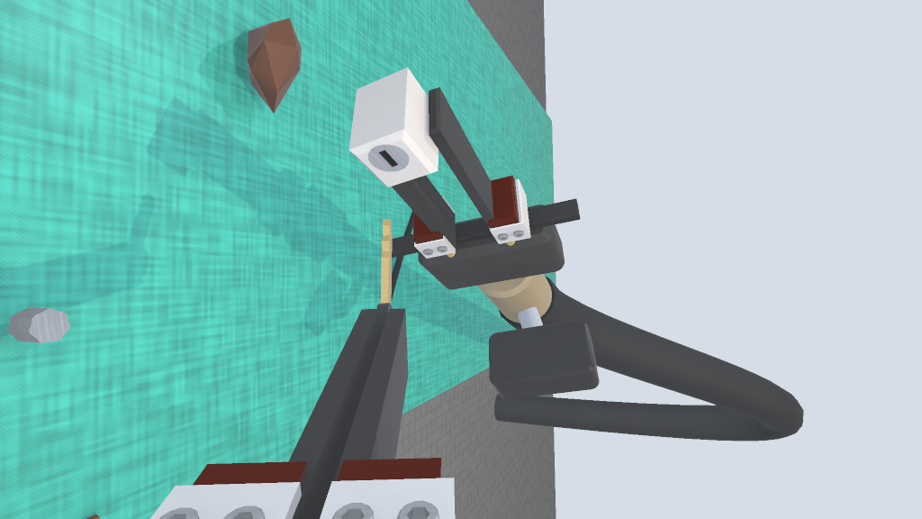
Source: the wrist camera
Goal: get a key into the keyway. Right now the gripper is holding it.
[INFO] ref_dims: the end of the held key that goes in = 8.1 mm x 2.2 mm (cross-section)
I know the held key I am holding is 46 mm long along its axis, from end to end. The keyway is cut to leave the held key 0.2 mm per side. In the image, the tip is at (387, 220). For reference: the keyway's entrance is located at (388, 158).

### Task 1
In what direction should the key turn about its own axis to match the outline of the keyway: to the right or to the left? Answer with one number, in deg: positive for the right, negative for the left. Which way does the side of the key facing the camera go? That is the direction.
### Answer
-27

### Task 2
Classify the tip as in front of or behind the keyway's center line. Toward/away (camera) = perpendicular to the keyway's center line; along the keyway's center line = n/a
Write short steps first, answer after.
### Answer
Tip at (387, 220), keyway at (388, 158)
Gap along the axis ≈ 24.4 mm
Pushed straight in, it lands at (391, 161)
Its miss has a component of 2.9 px away from the viewer
Scale that way ≈ 1.89 px/mm
Offset = 2.9 / 1.89 = 1.5 mm
Final answer: behind

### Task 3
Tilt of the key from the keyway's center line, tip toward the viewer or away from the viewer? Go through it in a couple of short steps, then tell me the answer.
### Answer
If it were straight, the key would be seen about 57° from end-on
It's seen about 66° from end-on
Its back end leans 66 - 57 = 9° away from the viewer, so its tip points toward the viewer
Final answer: toward

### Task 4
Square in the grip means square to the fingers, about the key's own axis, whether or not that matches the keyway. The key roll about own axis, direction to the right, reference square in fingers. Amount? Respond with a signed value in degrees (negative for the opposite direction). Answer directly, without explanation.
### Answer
0
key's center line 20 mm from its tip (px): (386, 279)
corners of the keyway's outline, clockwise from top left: (378, 152), (385, 149), (398, 164), (392, 167)
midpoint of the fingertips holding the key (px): (386, 341)
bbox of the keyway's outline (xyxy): [378, 149, 398, 167]
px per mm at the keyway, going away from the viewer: 1.9
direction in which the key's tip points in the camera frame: [-0.04, -0.94, 0.33]
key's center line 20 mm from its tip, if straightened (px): (383, 275)
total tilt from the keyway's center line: 9°
